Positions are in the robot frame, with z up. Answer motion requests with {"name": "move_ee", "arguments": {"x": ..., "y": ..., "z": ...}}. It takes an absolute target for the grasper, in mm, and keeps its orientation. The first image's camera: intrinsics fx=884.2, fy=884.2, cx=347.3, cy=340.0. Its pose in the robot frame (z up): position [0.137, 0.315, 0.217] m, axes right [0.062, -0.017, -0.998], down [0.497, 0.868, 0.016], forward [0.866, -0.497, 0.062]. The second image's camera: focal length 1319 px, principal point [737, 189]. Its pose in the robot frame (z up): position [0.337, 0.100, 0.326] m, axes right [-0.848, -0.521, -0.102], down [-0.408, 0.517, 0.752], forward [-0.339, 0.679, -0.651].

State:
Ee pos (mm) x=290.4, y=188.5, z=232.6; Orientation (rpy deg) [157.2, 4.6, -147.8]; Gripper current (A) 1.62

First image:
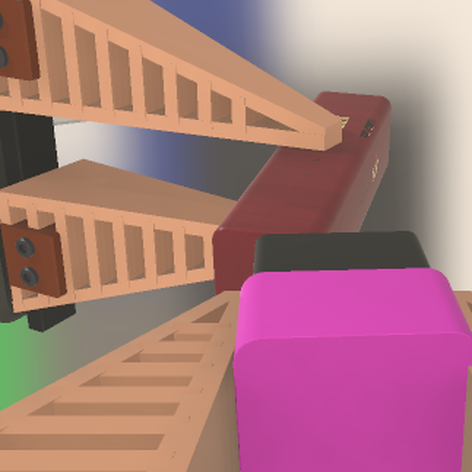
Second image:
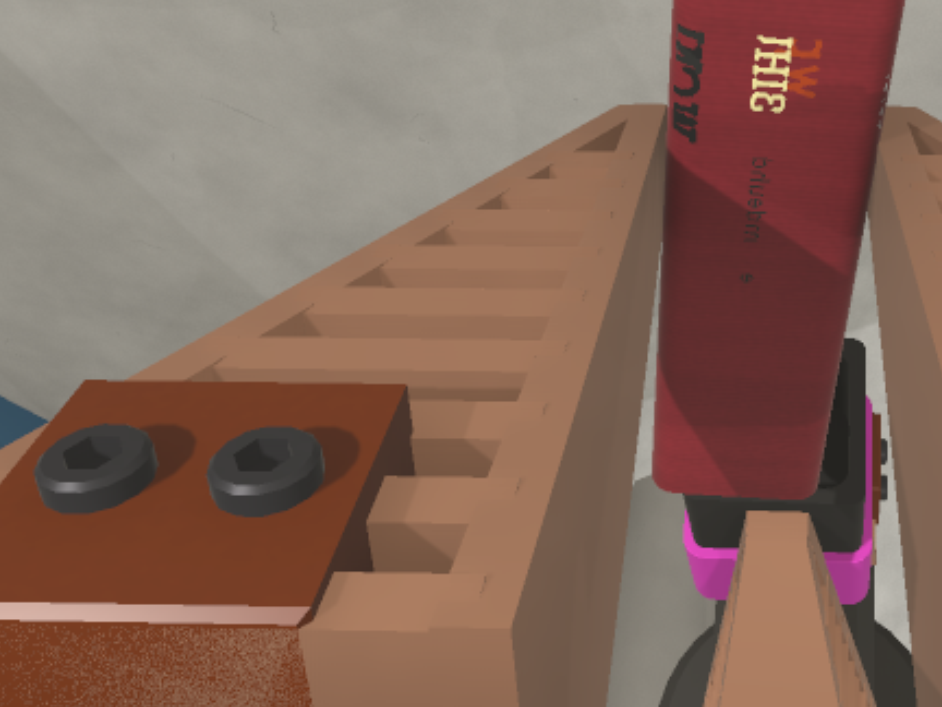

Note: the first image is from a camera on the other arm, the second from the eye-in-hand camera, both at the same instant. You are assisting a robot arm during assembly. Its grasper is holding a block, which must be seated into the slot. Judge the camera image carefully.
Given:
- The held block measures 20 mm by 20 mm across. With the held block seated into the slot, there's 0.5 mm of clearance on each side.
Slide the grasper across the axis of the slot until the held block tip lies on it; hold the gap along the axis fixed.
{"name": "move_ee", "arguments": {"x": 288.4, "y": 185.5, "z": 220.7}}
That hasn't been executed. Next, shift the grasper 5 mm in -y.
{"name": "move_ee", "arguments": {"x": 290.4, "y": 183.5, "z": 232.6}}
